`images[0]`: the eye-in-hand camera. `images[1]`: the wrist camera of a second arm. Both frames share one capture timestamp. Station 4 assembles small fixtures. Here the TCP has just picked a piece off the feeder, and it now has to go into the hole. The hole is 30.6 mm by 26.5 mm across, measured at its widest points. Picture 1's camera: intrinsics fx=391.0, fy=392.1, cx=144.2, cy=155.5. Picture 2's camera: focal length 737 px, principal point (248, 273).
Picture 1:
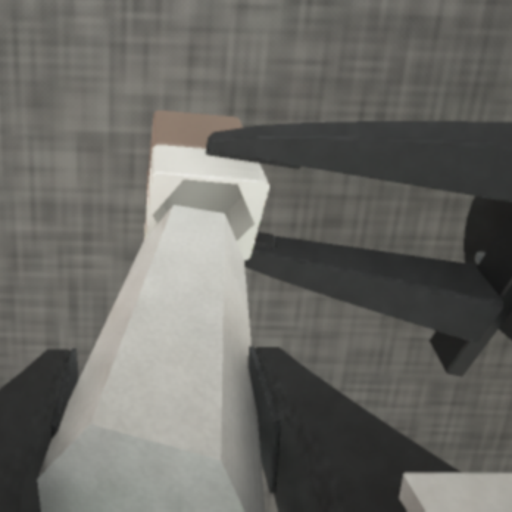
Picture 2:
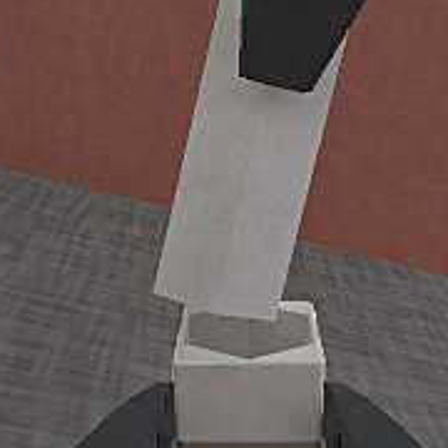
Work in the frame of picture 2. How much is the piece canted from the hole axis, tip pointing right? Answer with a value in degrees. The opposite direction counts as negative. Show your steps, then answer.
Tip at (215, 300)
30 mm back along its center line: (248, 162)
If it were straight, that would be at (212, 160)
The difference has a component of 35.4 px right
At about 4.91 px/mm, that's 35.4 / 4.91 = 7.2 mm
Its rear end leans asin(7.2 / 30) = 14° that way, so its tip points left
Answer: -14
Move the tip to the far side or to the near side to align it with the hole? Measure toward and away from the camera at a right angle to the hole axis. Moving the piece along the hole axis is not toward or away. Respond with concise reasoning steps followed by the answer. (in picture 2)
Picture 2: tip at (215, 300), hole at (248, 328)
Picture 1: tip at (192, 249), hole at (203, 219)
Let g be the gap along the axis, d the offset away from picture 2's camera, and s the offset to the right in picture 2
s ≈ -7.1 mm
In picture 2 it looks 5.9 mm out along the axis: 0.92 g + 0.39 d + 0.01 s = 5.9
In picture 1 it looks -4.4 mm across the axis (right is positive): -0.97 d + 0.25 s = -4.4
Solving: g = 5.3 mm, d = 2.7 mm
Answer: near side
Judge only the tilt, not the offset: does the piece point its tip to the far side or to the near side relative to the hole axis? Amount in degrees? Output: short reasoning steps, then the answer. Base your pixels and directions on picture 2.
If it were straight, the piece would be seen about 69° from end-on
It's seen about 80° from end-on
Its rear end leans 80 - 69 = 11° to the far side, so its tip points to the near side
Answer: 11 degrees to the near side
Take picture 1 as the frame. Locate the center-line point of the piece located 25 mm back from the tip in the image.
(183, 298)
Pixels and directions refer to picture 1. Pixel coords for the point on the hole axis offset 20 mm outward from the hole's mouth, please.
(211, 268)
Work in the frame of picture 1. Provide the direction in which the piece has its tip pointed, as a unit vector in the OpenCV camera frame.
[0.20, -0.23, 0.95]
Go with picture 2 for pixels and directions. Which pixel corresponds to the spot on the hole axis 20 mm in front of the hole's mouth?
(248, 237)
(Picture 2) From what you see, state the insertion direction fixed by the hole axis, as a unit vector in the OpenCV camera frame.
[0.00, 0.95, 0.32]
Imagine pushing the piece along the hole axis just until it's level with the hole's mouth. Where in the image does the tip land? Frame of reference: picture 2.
(215, 323)
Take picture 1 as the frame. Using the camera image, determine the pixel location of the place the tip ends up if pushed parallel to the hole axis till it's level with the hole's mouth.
(191, 237)
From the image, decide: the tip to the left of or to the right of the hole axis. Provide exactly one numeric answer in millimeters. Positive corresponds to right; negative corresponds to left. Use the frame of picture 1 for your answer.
-4.2
